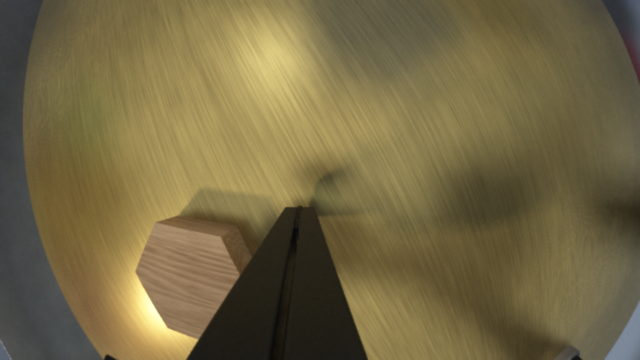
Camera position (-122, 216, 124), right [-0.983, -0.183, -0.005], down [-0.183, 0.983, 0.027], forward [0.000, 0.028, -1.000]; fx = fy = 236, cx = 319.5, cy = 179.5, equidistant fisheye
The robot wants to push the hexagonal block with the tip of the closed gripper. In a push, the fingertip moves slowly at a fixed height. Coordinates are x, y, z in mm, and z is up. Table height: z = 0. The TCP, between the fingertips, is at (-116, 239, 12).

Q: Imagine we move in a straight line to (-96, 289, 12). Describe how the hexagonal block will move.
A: It slides, and turns clockwise by about 25° (seen from above).

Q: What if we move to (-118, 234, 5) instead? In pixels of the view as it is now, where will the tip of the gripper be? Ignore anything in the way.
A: (307, 207)

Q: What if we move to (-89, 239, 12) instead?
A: (247, 207)
